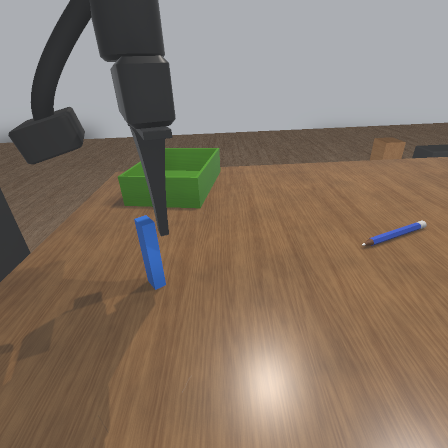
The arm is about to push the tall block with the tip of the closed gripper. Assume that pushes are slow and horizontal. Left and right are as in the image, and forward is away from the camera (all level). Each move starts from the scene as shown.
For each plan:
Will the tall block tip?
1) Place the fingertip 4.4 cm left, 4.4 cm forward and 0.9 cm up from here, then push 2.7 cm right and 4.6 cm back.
Yes
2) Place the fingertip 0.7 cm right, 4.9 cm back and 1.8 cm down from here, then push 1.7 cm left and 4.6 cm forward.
Yes
